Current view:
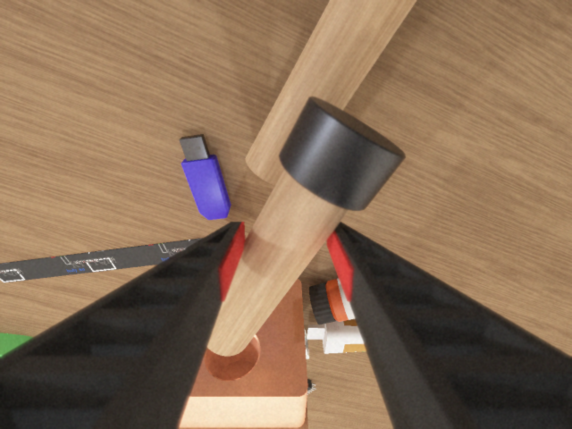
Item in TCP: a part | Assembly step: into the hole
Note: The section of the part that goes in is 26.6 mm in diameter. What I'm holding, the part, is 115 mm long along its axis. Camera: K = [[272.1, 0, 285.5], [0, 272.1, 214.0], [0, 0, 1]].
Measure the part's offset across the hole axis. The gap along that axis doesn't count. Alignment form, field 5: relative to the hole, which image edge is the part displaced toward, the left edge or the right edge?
Left edge
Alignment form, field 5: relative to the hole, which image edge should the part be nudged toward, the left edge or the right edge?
Right edge
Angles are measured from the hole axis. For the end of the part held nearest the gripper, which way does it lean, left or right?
right
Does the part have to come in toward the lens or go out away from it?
in
